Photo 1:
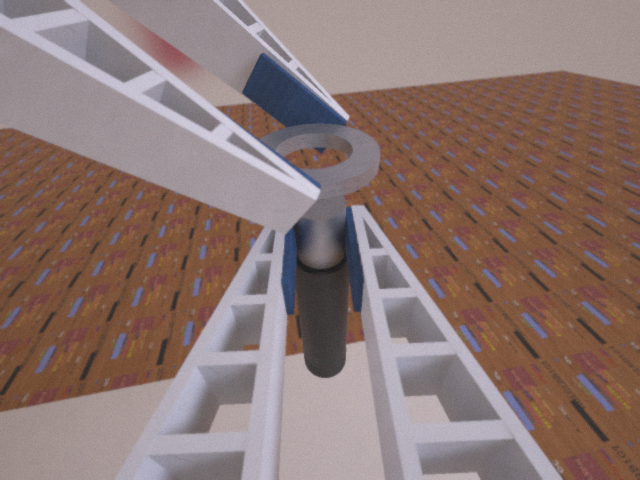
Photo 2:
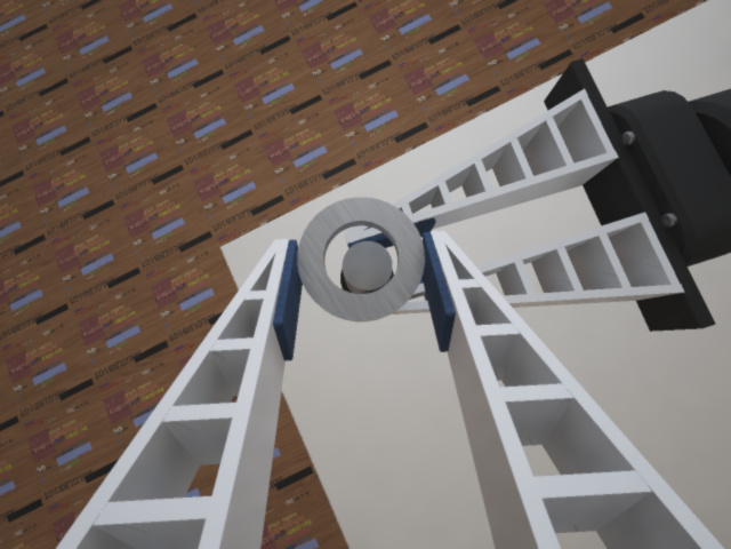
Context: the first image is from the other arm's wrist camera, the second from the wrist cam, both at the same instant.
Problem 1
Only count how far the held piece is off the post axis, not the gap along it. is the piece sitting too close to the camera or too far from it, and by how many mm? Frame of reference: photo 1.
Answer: too far from the camera, 2 mm
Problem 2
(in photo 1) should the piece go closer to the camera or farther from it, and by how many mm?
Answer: closer to the camera, 2 mm
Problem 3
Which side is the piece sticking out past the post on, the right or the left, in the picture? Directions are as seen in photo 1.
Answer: left
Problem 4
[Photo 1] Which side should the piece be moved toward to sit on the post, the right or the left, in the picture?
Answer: right
